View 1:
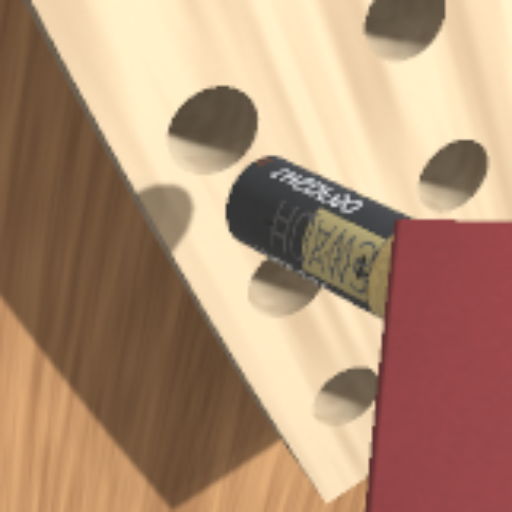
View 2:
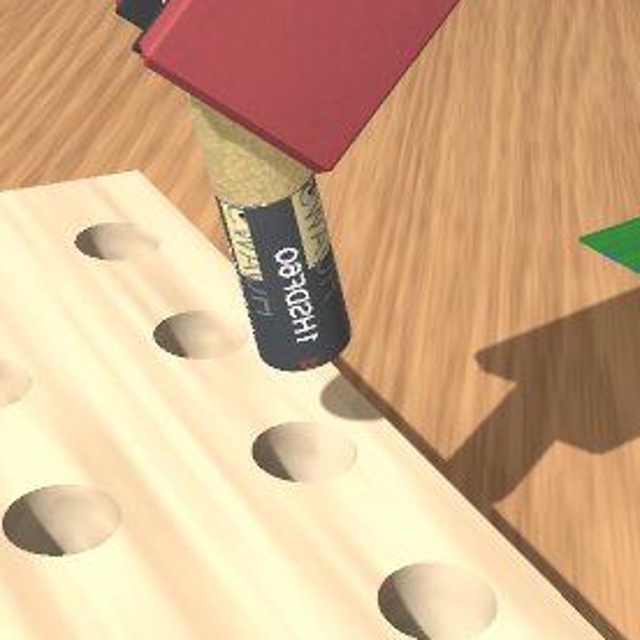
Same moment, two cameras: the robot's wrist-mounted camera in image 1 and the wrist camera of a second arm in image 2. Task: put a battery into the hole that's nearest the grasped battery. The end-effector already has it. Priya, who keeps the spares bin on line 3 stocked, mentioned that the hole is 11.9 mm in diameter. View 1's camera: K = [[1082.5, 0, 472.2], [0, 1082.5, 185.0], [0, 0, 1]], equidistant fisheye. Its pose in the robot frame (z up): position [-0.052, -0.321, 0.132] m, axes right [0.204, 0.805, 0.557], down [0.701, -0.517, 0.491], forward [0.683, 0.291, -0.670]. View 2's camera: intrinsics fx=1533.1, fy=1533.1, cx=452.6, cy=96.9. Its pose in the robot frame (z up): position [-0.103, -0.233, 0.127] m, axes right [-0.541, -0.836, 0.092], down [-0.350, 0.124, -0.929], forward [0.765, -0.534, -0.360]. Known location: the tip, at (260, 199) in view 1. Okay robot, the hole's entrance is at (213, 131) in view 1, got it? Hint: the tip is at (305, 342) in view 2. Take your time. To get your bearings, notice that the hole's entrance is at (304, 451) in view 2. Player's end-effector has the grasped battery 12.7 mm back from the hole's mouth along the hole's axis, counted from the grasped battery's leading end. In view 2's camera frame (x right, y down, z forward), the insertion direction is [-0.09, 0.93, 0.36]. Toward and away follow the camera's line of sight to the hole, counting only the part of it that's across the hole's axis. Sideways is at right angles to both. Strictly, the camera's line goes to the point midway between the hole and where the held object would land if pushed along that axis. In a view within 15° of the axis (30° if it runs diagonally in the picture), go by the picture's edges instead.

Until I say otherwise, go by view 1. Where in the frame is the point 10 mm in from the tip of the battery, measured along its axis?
(320, 230)
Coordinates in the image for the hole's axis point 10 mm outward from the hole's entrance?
(247, 171)
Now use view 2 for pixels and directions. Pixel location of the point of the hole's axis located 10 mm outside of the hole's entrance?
(309, 374)
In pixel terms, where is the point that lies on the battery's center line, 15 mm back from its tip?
(277, 232)
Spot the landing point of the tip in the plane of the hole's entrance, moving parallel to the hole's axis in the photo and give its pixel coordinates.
(299, 439)
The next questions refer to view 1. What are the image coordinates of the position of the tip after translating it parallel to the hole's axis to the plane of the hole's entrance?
(216, 146)
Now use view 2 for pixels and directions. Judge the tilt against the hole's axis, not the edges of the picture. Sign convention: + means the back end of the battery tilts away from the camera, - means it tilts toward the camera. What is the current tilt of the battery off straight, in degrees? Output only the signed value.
-9
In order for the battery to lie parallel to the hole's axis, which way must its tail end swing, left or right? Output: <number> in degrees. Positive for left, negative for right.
-14
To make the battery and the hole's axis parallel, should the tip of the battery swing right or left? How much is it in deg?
14° left
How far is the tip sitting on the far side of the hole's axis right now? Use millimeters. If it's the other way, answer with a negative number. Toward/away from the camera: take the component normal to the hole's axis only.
2
